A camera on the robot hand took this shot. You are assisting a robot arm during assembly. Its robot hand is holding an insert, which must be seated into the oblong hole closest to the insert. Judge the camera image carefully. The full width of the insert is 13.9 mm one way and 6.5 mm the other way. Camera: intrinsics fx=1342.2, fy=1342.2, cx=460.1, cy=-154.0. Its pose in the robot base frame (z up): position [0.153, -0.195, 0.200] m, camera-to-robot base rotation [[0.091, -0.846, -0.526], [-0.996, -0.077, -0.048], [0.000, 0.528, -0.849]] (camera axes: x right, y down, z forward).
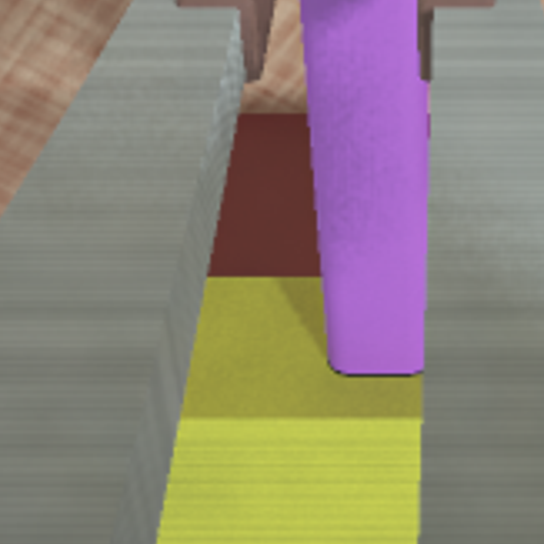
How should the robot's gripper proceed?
It's lined up and straight, so slide it straight in.

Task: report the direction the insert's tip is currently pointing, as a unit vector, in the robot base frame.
[-1.00, -0.09, 0.00]

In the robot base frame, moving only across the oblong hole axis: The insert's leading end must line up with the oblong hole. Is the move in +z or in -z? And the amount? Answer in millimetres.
-z, 0.1 mm

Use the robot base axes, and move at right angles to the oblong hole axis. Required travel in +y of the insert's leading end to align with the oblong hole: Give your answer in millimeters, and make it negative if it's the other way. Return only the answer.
0.1

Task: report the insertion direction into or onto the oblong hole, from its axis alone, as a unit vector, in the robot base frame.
[-1.00, -0.09, 0.00]
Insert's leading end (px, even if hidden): (380,354)
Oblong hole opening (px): (379,354)
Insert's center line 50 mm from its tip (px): (366,67)
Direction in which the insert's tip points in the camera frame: [0.00, 0.85, 0.53]
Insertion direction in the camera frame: [0.00, 0.85, 0.53]

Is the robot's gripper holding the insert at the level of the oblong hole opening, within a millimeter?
Yes
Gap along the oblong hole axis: 0.1 mm
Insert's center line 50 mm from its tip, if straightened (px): (366,67)
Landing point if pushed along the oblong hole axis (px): (380,355)
